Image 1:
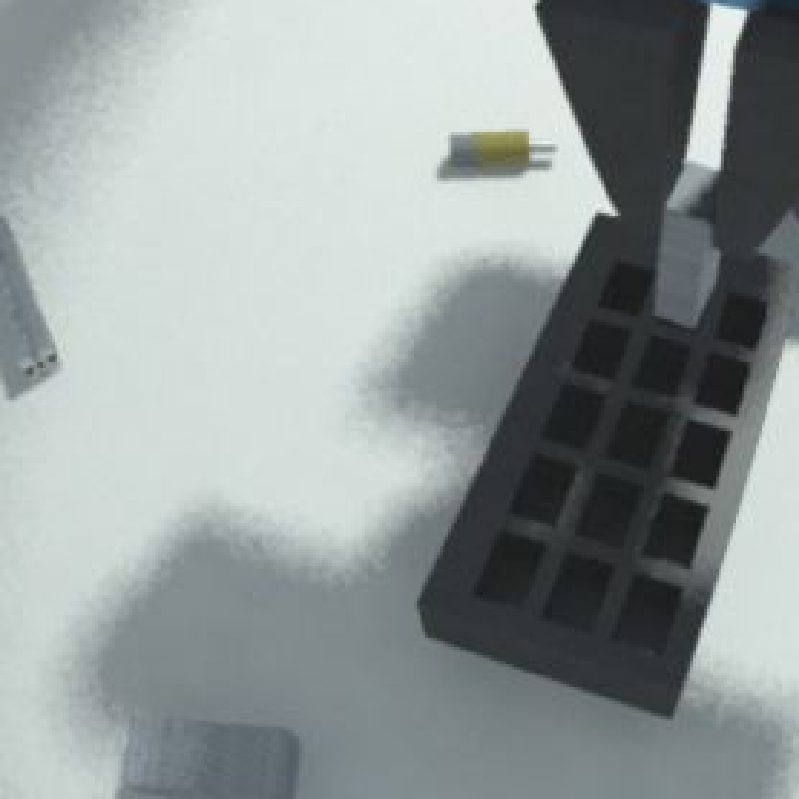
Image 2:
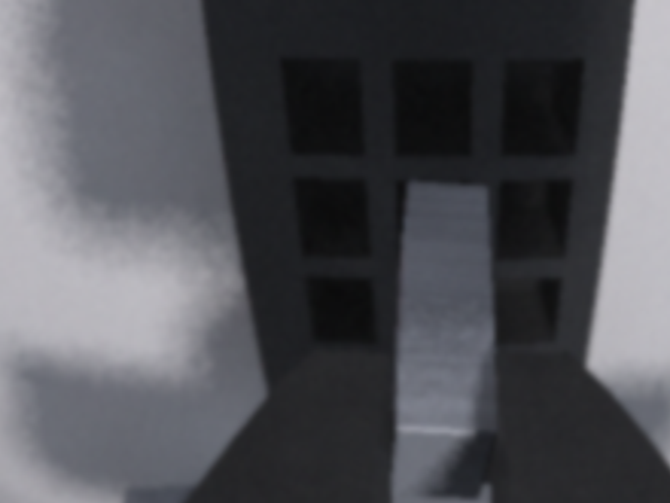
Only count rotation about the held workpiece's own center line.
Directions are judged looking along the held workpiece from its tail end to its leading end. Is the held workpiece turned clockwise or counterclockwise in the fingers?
Clockwise
